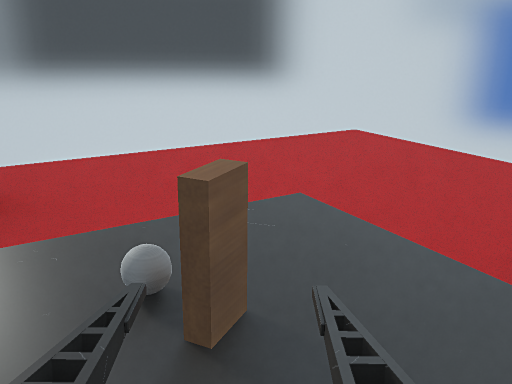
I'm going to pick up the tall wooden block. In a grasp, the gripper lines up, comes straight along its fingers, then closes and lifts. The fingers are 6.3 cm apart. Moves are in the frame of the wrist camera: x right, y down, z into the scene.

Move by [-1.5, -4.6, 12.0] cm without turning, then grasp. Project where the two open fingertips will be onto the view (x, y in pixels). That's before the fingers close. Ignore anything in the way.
[169, 177] and [266, 179]

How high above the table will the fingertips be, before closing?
10.2 cm

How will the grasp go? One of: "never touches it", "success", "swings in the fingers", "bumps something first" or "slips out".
success

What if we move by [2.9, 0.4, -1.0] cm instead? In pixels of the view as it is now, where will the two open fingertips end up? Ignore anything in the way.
[221, 305] and [397, 308]

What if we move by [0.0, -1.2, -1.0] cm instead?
[139, 259] and [315, 262]

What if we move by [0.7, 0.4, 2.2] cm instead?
[175, 286] and [322, 288]

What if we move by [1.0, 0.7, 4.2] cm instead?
[189, 283] and [322, 285]
